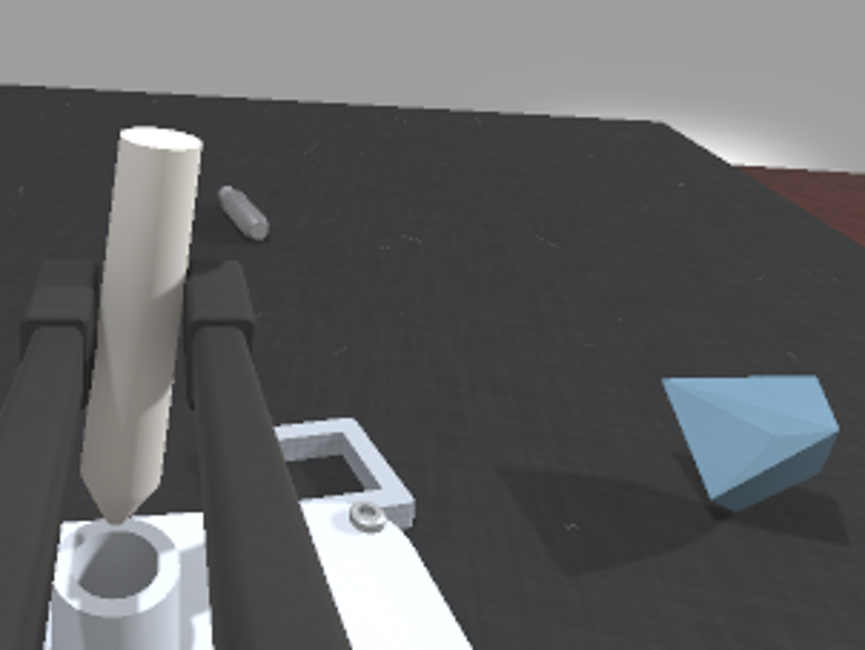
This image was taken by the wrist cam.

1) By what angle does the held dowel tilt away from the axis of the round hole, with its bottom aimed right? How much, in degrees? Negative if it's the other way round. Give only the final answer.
-7
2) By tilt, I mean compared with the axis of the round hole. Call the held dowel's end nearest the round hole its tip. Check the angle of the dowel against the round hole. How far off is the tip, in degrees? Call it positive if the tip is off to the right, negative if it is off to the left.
-7°
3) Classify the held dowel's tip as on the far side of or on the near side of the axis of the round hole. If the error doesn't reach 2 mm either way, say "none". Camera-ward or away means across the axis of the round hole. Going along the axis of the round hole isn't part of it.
Far side
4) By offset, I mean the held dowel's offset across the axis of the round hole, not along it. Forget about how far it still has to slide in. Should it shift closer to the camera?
Yes
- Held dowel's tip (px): [115, 518]
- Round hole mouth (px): [115, 563]
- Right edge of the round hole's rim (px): [159, 561]
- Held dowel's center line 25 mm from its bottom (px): [134, 356]
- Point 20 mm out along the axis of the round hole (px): [116, 426]
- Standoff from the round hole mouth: 2.9 mm
